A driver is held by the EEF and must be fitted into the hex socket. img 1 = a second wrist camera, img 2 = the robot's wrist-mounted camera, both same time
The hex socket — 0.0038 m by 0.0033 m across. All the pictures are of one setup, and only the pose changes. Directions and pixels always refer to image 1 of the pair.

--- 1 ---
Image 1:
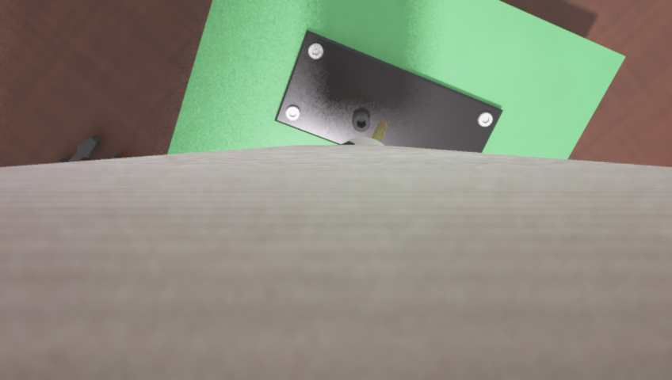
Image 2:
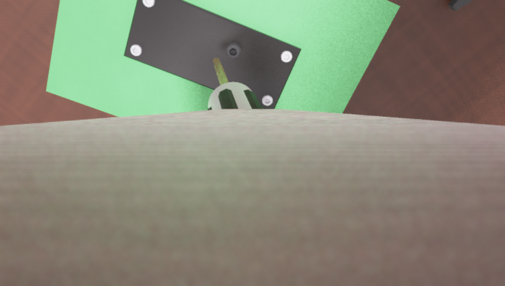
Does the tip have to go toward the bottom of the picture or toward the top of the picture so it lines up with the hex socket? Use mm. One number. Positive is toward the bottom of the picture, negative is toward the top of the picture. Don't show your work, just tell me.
+1.6
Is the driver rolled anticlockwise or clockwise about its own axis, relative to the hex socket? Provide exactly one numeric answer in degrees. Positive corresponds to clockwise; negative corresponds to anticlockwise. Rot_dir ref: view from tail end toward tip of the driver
-8
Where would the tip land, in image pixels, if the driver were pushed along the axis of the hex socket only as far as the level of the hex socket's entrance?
(380, 118)

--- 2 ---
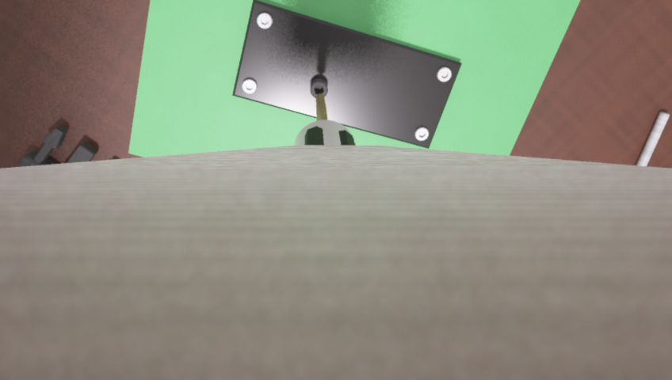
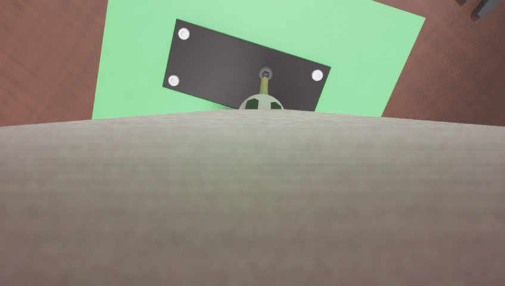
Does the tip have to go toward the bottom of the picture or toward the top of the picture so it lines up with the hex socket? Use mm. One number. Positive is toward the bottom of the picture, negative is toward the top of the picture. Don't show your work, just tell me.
0.0
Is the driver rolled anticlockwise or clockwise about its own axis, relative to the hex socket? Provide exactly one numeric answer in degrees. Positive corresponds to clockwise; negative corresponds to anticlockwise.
0
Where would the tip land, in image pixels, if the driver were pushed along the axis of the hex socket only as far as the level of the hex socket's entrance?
(319, 90)

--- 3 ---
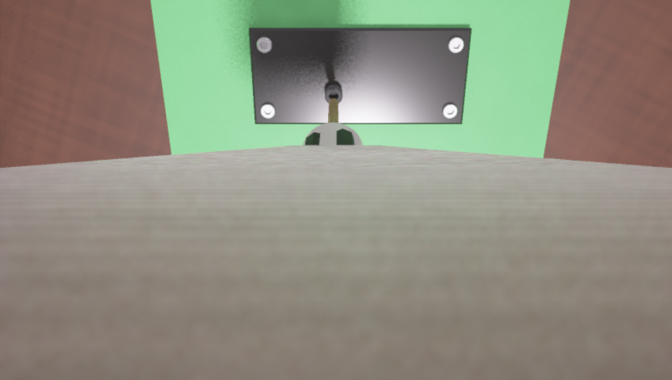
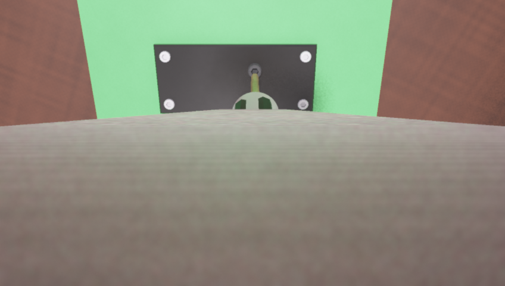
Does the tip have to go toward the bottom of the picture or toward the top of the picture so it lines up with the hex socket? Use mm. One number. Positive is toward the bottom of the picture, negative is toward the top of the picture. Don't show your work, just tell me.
0.0
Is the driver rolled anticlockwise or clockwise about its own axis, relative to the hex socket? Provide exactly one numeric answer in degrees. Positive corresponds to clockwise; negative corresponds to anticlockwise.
0
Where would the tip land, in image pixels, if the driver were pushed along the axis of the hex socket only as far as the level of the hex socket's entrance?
(333, 96)

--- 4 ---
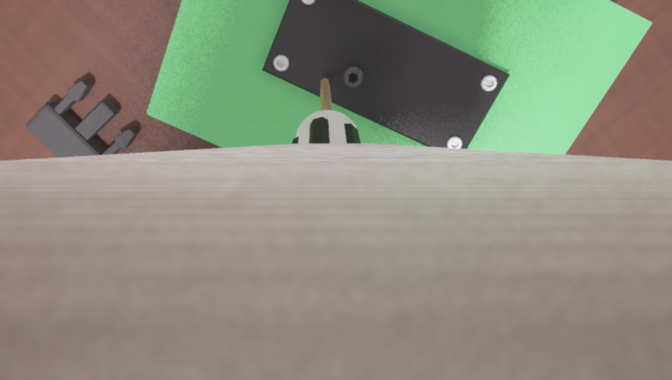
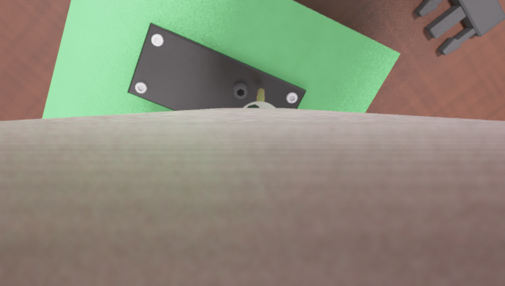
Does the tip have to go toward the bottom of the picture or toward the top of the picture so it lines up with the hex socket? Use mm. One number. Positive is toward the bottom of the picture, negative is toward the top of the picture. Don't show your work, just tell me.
-1.1
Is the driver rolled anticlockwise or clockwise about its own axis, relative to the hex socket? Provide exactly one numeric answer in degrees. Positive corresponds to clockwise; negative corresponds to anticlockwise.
-2
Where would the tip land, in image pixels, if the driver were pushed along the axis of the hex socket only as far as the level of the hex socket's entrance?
(325, 81)

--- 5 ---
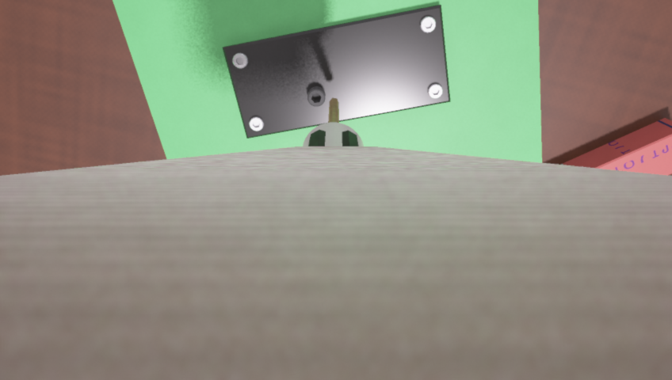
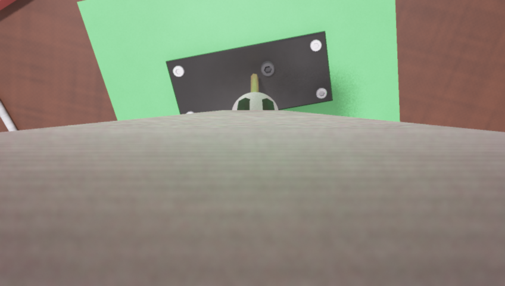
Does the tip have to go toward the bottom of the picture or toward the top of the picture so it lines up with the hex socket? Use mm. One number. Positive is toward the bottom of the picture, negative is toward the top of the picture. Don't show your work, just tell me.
+1.1
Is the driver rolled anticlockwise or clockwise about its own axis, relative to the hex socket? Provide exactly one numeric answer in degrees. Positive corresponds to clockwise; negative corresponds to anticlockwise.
+20
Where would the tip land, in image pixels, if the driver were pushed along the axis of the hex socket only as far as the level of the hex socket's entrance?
(334, 95)

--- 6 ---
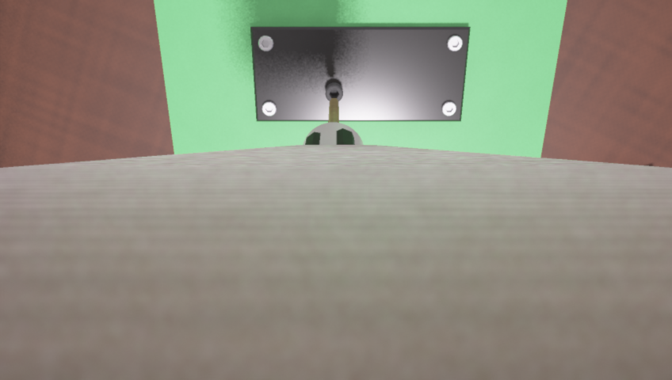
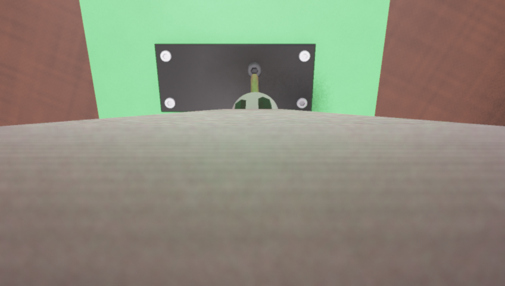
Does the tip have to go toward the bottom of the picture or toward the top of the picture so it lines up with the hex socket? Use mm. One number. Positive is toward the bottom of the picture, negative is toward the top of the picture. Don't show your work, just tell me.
0.0
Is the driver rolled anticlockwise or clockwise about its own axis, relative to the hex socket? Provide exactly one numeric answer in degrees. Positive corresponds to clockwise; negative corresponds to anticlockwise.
0
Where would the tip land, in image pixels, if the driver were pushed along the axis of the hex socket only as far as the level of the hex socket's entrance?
(334, 94)
